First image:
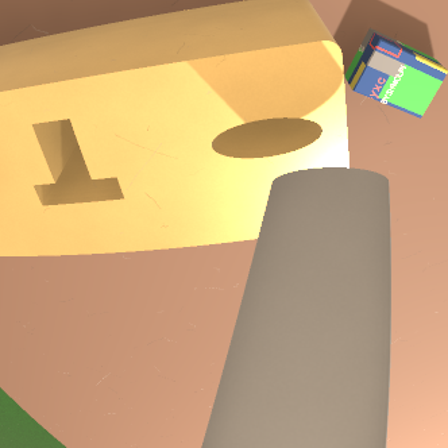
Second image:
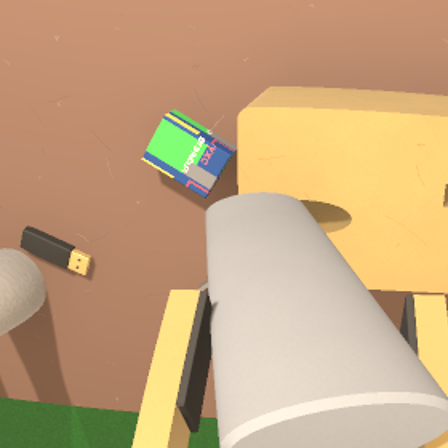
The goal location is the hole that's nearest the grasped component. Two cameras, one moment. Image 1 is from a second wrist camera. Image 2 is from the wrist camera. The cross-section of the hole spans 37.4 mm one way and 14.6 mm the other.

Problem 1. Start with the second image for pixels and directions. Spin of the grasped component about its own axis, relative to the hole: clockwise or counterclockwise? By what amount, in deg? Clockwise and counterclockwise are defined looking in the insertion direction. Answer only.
Counterclockwise, 2°
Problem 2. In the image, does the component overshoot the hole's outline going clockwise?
No.
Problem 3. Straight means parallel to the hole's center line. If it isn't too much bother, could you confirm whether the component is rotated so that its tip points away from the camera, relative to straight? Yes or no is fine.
Yes
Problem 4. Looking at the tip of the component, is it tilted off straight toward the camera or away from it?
Away
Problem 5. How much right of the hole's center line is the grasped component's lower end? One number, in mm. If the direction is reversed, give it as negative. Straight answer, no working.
-19
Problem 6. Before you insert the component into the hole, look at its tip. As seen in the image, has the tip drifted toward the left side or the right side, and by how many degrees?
The left side, 12 degrees
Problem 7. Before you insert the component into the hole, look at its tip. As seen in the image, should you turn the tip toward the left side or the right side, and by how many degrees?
The right side, 12 degrees
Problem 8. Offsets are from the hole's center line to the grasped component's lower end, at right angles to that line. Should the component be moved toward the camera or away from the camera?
away from the camera
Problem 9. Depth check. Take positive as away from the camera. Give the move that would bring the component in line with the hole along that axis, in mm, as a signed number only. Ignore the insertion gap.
+3
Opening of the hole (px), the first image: (267, 138)
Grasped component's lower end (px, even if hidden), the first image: (329, 181)
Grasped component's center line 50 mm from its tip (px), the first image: (312, 322)
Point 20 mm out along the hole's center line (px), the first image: (271, 172)
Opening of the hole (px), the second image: (305, 217)
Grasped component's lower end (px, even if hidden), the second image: (255, 210)
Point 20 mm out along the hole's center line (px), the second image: (301, 236)
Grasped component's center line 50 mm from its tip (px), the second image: (271, 253)
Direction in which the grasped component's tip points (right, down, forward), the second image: [-0.23, -0.38, 0.90]
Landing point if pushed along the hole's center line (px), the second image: (261, 195)
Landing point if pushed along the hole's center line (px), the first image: (320, 152)
